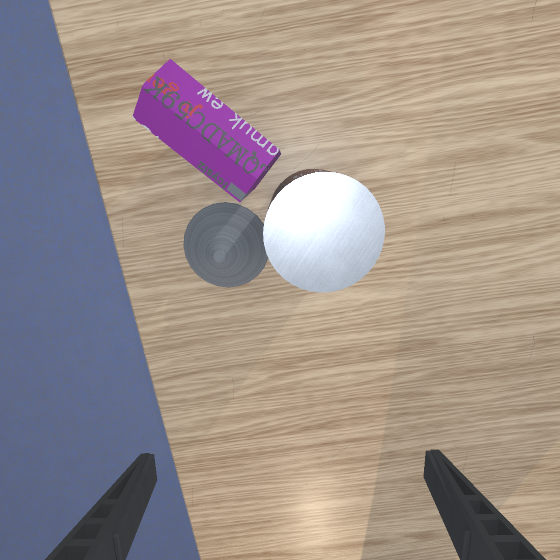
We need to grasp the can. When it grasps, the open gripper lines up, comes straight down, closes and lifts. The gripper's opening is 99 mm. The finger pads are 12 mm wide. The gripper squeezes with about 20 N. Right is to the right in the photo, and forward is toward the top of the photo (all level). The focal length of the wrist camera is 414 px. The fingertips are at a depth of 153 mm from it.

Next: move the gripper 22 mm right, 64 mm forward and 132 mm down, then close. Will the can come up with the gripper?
Yes.

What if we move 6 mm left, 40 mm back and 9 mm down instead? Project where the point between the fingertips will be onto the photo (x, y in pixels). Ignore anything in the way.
(274, 529)

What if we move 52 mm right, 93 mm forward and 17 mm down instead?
(441, 205)

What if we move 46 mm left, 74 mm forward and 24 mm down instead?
(167, 255)

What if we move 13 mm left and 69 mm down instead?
(263, 372)
